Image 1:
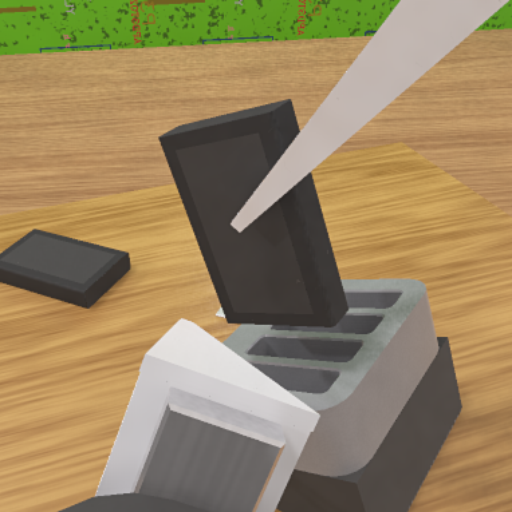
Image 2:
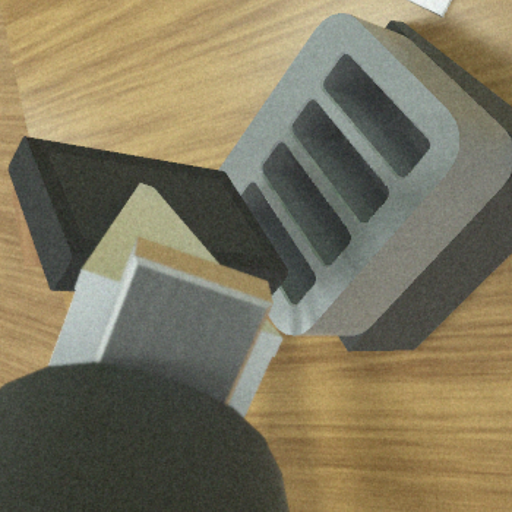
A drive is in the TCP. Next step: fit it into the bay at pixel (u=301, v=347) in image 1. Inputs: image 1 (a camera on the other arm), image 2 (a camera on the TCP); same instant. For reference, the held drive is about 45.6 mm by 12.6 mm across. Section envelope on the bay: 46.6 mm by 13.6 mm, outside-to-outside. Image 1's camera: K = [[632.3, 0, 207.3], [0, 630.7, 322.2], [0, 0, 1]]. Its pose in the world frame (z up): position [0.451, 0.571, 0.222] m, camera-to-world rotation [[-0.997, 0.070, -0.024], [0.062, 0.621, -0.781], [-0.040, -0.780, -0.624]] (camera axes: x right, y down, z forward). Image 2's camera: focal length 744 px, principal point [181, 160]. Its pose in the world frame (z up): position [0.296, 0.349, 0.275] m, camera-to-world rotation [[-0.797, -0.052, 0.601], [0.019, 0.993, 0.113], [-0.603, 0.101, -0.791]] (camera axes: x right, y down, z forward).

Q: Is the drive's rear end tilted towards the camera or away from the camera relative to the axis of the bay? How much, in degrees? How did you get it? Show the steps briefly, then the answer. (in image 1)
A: Tip at [285, 316]
50 mm back along its center line: [241, 183]
If it were straight, that would be at [241, 183]
The difference has a component of 0.0 px towards the camera
At about 0.76 px/mm, that's 0.0 / 0.76 = 0.0 mm
Its rear end leans asin(0.0 / 50) = 0° that way
Answer: 0°
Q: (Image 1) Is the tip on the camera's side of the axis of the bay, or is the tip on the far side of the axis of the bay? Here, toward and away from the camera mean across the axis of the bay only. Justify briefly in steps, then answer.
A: Image 1: tip at [285, 316], bay at [301, 347]
Image 2: tip at [244, 231], bay at [301, 200]
Let g be the gap along the axis, d the offset away from image 1's camera, and s the offset to the right in image 1
s ≈ -2.2 mm
In image 1 it looks 12.2 mm out along the axis: 0.87 g + 0.49 d = 12.2
In image 2 it looks 12.4 mm across the axis (down is positive): -1.0 d - 0.03 s = 12.4
Solving: g = 21.0 mm, d = -12.3 mm
Answer: camera's side
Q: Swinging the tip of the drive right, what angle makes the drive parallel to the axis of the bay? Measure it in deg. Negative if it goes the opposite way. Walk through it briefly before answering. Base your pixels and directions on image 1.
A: Tip at [285, 316]
50 mm back along its center line: [241, 183]
If it were straight, that would be at [241, 183]
The difference has a component of 0.1 px right
At about 3.15 px/mm, that's 0.1 / 3.15 = 0.0 mm
Its rear end leans asin(0.0 / 50) = 0° that way
Answer: 0
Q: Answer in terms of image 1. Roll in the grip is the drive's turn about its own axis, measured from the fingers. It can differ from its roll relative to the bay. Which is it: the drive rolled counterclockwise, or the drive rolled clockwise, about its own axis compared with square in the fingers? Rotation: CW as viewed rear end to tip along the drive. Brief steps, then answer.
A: Across its tip, its midline runs from [234, 314] to [342, 317]
Square in the fingers, that would run from [226, 324] to [348, 307]
So it's rolled about 17° clockwise
Answer: clockwise
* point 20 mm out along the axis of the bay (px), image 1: [287, 302]
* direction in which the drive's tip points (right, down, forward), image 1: [0.33, 0.85, 0.42]
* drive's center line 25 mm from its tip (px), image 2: [180, 224]
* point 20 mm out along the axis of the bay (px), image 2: [257, 193]
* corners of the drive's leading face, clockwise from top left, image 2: [223, 168], [290, 273], [267, 302], [204, 196]
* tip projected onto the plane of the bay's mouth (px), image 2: [292, 237]
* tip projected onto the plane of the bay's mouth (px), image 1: [301, 364]
